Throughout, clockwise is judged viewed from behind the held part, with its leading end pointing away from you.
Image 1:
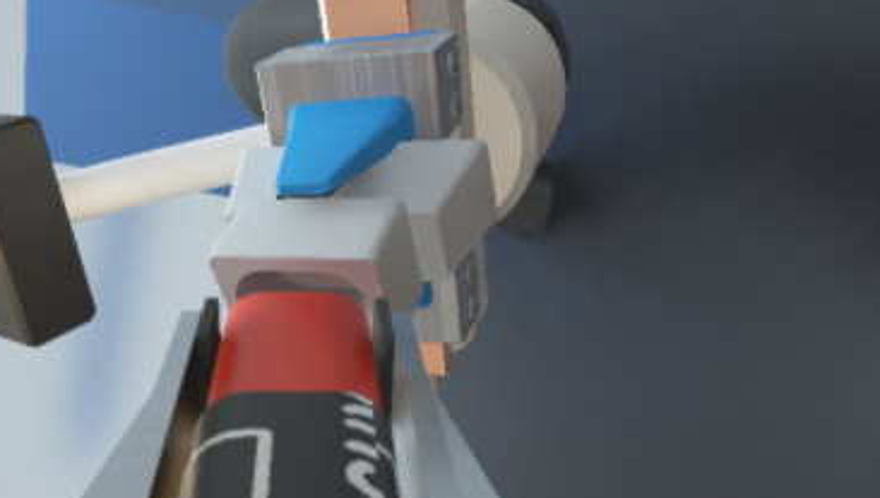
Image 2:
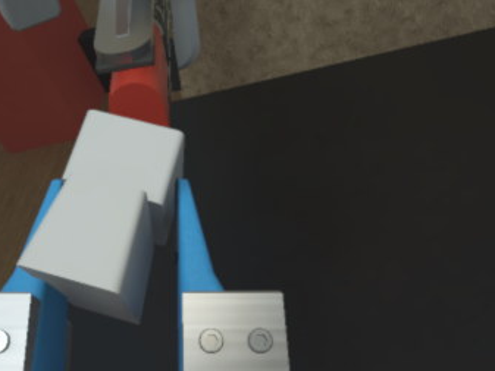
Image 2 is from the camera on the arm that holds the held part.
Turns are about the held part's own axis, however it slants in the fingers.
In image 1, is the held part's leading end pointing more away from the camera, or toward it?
toward
